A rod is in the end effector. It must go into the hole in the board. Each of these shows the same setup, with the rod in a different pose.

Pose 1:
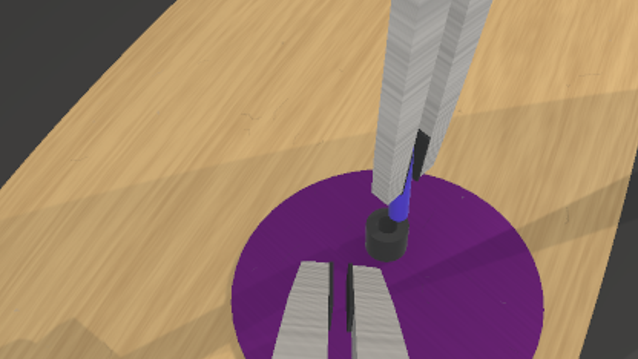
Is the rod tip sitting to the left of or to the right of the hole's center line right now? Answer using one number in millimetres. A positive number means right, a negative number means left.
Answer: 3.2
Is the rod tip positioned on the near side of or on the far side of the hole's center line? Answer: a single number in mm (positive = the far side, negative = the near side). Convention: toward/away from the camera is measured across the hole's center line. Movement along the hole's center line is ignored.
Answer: 4.7
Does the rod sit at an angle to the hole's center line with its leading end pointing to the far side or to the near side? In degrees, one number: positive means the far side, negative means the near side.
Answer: 1
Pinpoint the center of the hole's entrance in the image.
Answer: [387, 224]
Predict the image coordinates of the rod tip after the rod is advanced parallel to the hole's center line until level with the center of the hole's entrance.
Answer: [398, 214]
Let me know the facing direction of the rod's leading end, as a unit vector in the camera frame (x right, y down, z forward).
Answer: [0.03, 0.53, 0.85]

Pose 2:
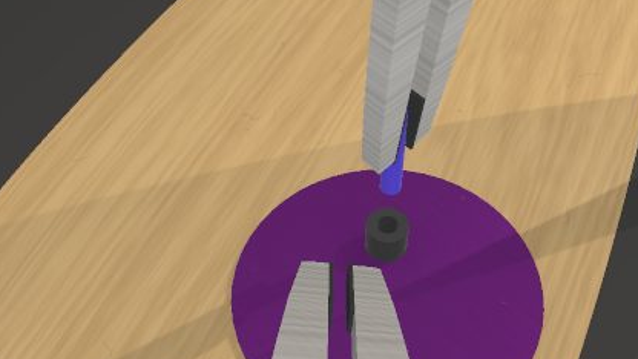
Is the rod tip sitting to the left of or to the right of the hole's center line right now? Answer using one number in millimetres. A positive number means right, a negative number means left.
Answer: 0.0
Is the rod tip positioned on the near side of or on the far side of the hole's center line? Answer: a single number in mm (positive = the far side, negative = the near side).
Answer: 0.0
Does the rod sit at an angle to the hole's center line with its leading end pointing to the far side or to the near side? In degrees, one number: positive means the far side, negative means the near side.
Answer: 0
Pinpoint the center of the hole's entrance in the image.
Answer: [387, 224]
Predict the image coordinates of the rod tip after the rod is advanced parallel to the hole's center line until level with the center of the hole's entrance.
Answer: [387, 224]
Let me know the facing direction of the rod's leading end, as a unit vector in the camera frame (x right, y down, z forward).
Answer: [0.02, 0.54, 0.84]

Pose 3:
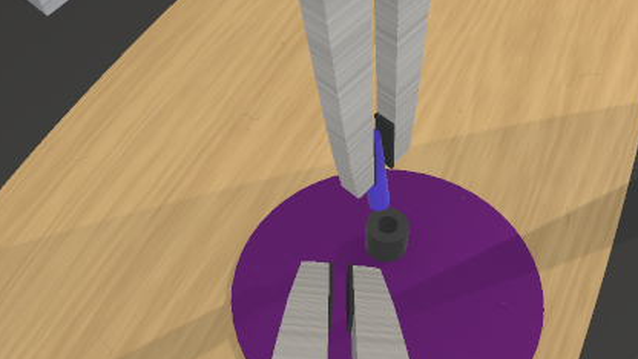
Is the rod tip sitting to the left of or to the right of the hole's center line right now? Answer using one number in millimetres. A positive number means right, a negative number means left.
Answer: -3.1
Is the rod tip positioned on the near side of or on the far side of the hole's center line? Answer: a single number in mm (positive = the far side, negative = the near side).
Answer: -1.9
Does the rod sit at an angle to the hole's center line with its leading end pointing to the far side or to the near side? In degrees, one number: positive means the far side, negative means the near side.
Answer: 5
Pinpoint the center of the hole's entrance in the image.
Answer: [387, 224]
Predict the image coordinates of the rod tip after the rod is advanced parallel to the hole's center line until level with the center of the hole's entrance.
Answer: [377, 228]
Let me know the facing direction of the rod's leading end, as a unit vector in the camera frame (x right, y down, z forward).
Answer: [0.14, 0.47, 0.87]

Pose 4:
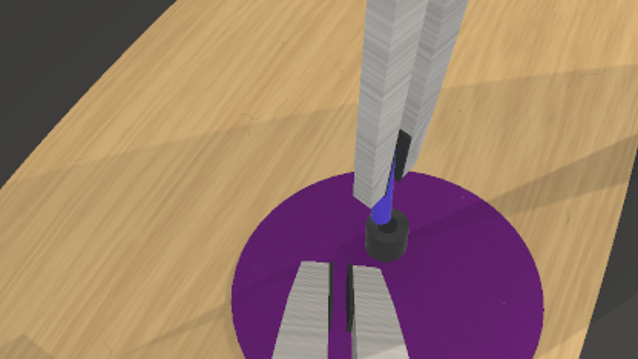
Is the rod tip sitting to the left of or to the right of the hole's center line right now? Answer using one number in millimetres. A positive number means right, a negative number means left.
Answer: -2.4
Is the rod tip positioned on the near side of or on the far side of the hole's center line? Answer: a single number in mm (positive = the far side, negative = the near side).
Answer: -0.7
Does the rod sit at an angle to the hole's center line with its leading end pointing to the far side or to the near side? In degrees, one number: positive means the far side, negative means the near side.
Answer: 1
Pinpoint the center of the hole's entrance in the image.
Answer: [387, 224]
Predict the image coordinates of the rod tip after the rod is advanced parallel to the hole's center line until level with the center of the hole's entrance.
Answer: [380, 225]
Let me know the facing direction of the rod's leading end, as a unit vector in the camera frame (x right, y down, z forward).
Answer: [0.02, 0.53, 0.85]

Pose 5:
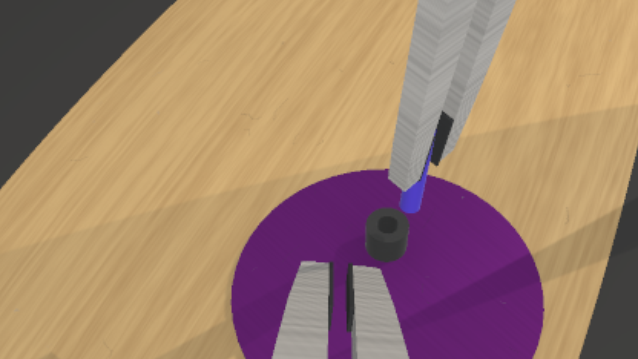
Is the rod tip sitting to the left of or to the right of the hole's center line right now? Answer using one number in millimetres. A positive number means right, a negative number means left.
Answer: 6.5
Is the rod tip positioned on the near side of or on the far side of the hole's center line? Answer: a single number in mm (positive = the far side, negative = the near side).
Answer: -0.6
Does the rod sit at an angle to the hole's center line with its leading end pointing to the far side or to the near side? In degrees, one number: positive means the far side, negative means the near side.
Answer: -4
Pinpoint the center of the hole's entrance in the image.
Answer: [387, 224]
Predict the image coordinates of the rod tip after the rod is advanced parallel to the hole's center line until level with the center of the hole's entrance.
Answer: [407, 228]
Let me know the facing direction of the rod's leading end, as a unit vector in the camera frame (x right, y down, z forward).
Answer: [-0.05, 0.59, 0.81]

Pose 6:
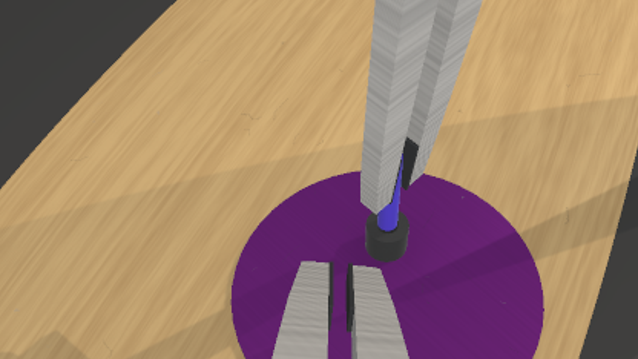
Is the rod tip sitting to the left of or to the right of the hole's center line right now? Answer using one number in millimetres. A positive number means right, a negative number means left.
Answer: -0.1
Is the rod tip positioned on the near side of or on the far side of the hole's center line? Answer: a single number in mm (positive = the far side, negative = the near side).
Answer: 0.0
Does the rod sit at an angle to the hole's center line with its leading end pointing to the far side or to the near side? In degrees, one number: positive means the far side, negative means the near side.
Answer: 0
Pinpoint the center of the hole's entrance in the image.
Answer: [387, 224]
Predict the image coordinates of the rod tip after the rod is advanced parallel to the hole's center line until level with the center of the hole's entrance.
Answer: [387, 224]
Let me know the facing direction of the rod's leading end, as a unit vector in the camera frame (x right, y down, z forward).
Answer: [0.02, 0.54, 0.84]

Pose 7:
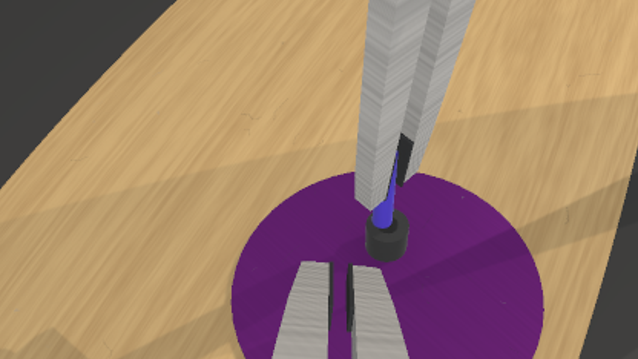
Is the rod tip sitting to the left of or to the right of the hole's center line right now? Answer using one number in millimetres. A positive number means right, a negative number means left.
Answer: -1.9
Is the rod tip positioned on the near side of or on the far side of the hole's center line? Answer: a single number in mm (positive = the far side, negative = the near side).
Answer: 0.1
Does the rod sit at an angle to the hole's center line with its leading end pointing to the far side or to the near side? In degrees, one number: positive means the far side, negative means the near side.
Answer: 0
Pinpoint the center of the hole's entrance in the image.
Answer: [387, 224]
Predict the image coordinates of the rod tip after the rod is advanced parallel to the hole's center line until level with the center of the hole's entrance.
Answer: [381, 224]
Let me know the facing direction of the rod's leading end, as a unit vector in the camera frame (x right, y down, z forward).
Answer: [0.01, 0.54, 0.84]

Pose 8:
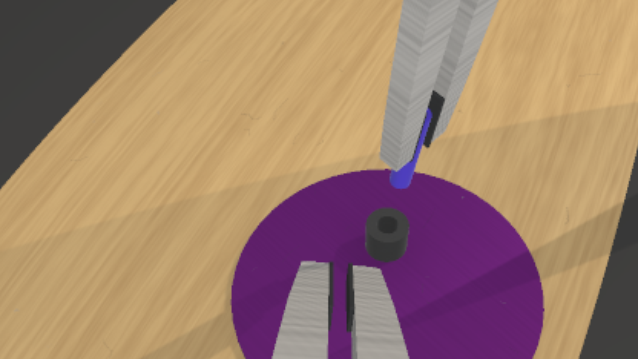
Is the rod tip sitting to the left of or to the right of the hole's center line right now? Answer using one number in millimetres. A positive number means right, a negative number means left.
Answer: 2.7
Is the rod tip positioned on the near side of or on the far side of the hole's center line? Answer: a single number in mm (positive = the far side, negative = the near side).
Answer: 2.6
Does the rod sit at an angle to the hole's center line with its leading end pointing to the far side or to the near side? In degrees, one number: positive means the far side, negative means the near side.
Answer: 5
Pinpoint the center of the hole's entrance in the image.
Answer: [387, 224]
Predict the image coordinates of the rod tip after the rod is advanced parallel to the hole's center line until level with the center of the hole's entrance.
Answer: [396, 219]
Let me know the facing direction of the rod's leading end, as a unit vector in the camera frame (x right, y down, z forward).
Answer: [-0.09, 0.45, 0.89]
